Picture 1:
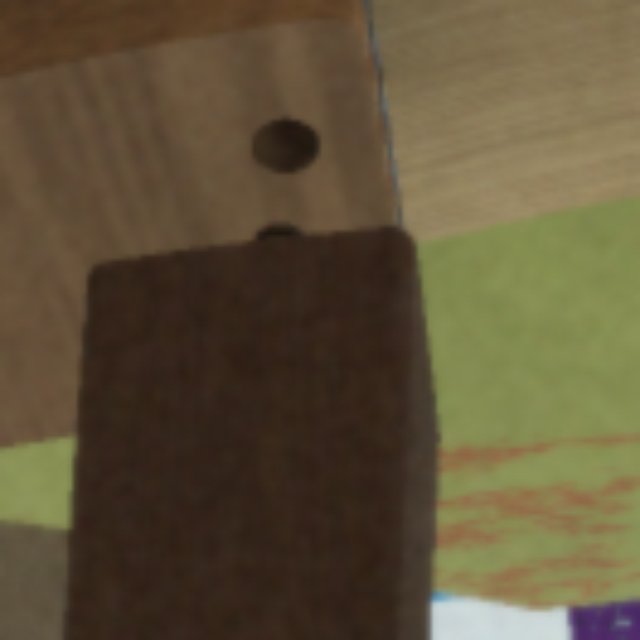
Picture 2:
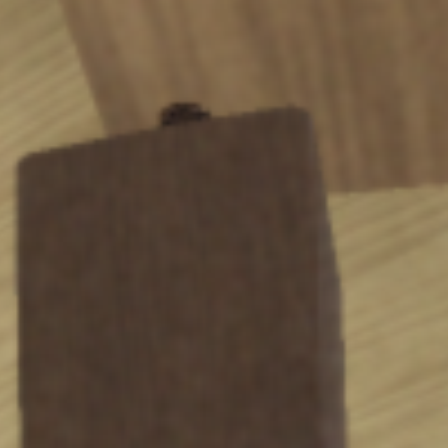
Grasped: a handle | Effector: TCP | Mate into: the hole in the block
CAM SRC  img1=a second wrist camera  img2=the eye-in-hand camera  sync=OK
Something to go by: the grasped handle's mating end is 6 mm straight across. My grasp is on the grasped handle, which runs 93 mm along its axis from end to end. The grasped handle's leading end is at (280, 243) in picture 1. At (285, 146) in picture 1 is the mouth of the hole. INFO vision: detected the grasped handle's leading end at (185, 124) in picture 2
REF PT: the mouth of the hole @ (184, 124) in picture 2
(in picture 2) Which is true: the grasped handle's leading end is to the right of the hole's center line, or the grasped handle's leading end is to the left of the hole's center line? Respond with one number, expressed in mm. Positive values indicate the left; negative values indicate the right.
0

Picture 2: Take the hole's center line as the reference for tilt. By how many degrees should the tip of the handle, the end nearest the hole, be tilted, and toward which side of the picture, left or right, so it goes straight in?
2° to the right

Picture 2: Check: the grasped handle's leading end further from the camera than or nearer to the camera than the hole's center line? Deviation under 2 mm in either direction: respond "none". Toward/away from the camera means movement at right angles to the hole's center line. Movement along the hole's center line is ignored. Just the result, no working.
nearer

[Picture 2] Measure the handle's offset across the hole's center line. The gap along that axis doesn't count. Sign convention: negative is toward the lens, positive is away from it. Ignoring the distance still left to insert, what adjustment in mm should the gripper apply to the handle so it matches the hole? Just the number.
7
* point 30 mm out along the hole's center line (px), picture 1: (288, 325)
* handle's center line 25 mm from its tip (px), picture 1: (271, 406)
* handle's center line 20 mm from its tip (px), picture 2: (188, 242)
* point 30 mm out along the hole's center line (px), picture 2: (178, 296)
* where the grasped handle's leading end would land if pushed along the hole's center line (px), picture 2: (187, 80)
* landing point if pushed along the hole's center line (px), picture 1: (280, 197)

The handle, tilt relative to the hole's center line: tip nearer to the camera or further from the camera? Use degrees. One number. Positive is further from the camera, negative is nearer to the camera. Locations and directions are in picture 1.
0
